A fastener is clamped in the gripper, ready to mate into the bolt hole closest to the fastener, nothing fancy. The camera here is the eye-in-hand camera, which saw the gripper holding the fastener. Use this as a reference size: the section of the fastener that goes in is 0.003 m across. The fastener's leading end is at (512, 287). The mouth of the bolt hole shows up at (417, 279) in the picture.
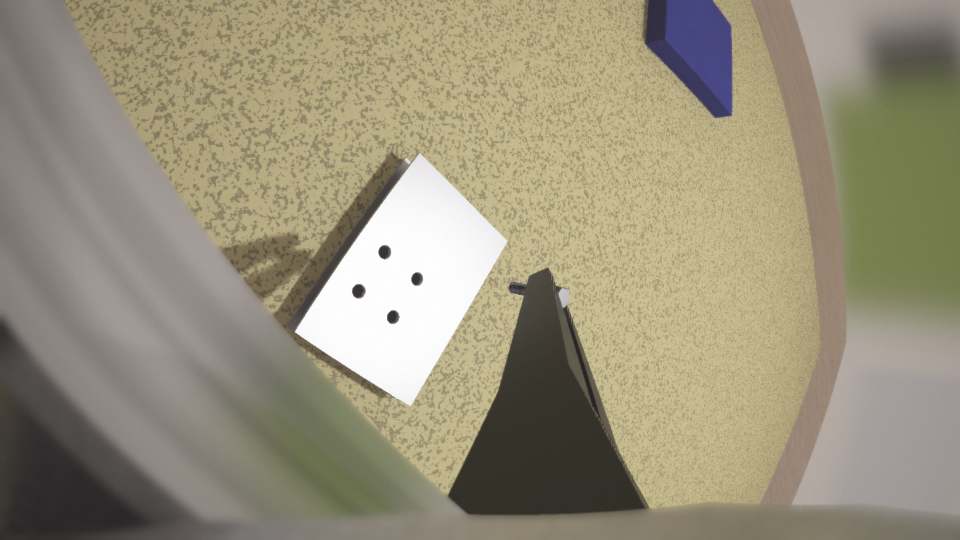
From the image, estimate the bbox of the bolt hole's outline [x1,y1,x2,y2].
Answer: [411, 272, 422, 285]
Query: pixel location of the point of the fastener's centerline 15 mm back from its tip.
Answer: (556, 296)
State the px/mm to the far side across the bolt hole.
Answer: 2.5
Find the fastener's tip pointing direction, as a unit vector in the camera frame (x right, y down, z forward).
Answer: [-0.61, -0.13, 0.78]
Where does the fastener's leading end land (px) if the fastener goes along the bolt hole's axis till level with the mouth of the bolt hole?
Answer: (407, 276)
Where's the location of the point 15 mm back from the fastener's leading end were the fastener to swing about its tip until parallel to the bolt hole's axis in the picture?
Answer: (556, 291)
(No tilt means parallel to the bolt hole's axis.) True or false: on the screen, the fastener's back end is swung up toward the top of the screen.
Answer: False
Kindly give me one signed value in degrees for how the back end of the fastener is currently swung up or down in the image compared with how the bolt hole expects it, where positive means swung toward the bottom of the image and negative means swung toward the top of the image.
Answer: +4°
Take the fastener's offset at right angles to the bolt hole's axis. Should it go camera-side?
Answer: No.
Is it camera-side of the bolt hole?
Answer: Yes.
